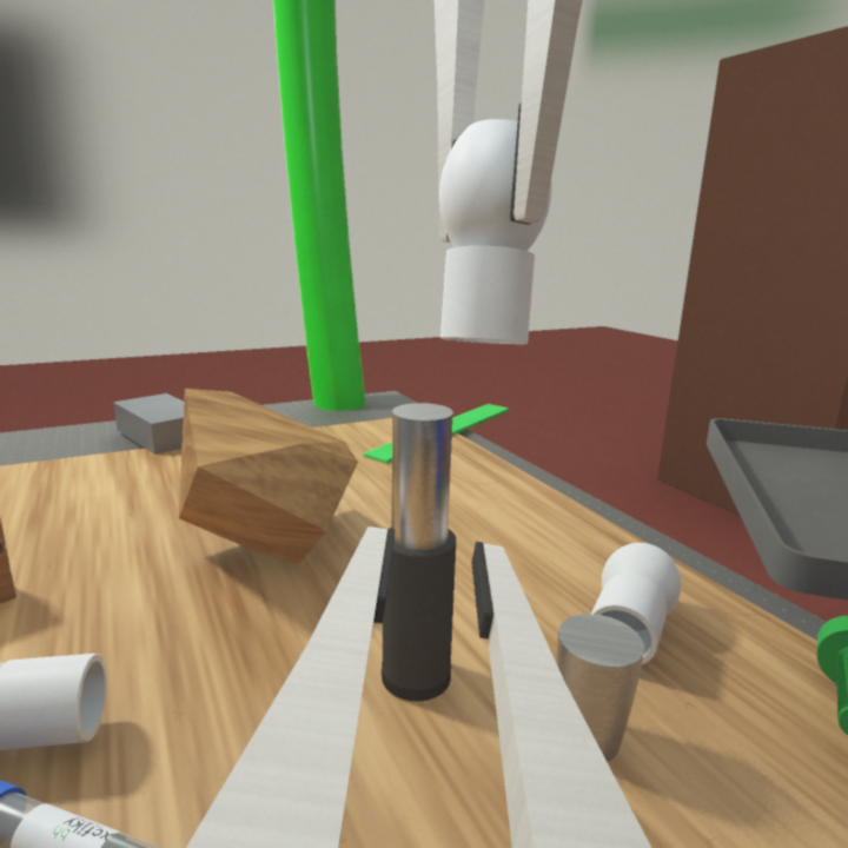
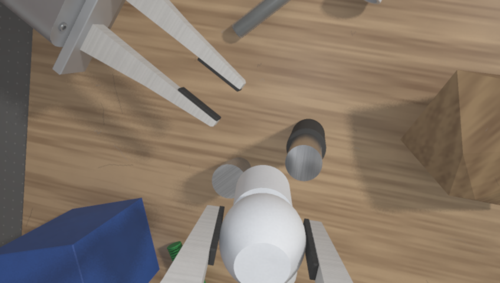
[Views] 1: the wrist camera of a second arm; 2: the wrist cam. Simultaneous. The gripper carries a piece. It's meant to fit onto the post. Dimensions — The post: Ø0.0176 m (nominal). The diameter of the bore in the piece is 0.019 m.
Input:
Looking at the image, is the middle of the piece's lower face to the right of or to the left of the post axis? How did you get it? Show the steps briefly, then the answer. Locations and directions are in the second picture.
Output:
Leading end at [262, 189], post at [303, 163]
Gap along the axis ≈ 22.4 mm
Pushed straight on, it lands at [269, 176]
Its miss has a component of 34.2 px to the left
Scale that way ≈ 2.09 px/mm
Offset = 34.2 / 2.09 = 16.4 mm
Answer: left

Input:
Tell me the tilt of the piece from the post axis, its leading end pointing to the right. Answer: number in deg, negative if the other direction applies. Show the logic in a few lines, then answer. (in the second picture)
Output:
Leading end at [262, 189]
50 mm back along its center line: [262, 260]
If it were straight, that would be at [239, 236]
The difference has a component of 21.9 px to the right
At about 3.27 px/mm, that's 21.9 / 3.27 = 6.7 mm
Its rear end leans asin(6.7 / 50) = 8° that way, so its leading end points to the left
Answer: -8

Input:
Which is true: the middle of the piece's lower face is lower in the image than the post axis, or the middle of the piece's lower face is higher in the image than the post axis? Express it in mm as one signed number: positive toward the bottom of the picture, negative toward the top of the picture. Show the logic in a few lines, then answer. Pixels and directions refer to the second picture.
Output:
Leading end at [262, 189], post at [303, 163]
Gap along the axis ≈ 22.4 mm
Pushed straight on, it lands at [269, 176]
Its miss has a component of 14.8 px toward the bottom of the picture
Scale that way ≈ 2.03 px/mm
Offset = 14.8 / 2.03 = 7.3 mm
Answer: 7.3

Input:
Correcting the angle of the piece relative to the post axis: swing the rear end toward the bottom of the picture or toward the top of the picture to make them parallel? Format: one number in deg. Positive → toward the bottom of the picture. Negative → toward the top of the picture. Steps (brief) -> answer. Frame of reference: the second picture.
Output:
Leading end at [262, 189]
50 mm back along its center line: [262, 260]
If it were straight, that would be at [239, 236]
The difference has a component of 23.8 px toward the bottom of the picture
At about 3.11 px/mm, that's 23.8 / 3.11 = 7.7 mm
Its rear end leans asin(7.7 / 50) = 9° that way, so its leading end points toward the top of the picture
Answer: -9
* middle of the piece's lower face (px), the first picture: [483, 341]
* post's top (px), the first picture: [422, 411]
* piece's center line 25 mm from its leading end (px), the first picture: [491, 245]
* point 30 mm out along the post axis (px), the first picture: [425, 306]
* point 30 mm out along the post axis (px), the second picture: [301, 179]
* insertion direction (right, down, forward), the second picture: [0.16, -0.16, 0.97]
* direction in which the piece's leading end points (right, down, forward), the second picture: [0.03, -0.31, 0.95]
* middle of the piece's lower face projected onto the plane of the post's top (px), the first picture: [479, 421]

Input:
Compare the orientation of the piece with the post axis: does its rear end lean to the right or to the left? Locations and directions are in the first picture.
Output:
right

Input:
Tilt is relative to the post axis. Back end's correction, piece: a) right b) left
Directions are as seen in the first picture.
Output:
b
